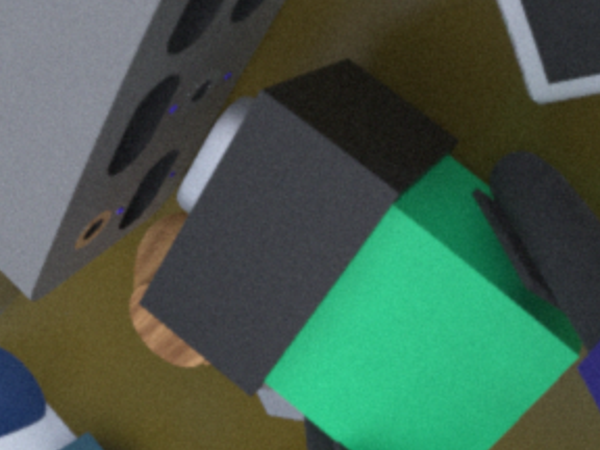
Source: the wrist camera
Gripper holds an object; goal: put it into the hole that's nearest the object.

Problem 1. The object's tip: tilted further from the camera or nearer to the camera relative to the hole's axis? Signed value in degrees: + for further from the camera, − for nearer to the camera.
3
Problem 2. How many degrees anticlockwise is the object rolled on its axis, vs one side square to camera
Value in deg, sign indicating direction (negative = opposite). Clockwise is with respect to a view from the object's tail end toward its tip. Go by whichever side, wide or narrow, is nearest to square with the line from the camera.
28
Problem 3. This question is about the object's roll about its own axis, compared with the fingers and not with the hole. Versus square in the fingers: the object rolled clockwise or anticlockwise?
anticlockwise
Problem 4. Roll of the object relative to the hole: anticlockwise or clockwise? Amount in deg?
clockwise, 13 degrees
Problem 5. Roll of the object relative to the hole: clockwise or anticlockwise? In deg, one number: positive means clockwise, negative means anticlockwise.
13
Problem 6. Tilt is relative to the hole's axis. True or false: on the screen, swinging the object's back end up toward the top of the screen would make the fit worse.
True
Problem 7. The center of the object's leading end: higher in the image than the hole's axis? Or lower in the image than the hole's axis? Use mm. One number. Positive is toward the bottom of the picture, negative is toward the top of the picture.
-6.0
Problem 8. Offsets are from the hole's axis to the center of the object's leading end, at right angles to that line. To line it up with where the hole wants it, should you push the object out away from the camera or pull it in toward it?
Pull in
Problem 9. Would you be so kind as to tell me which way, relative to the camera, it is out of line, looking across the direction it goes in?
Away from the camera
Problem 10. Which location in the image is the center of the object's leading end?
(212, 149)
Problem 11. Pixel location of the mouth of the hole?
(142, 126)
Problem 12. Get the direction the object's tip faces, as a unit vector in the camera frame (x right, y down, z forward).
[-0.77, -0.63, 0.14]
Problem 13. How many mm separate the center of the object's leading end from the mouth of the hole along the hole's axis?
13.9 mm
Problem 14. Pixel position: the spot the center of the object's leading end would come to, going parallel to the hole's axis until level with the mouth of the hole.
(164, 107)
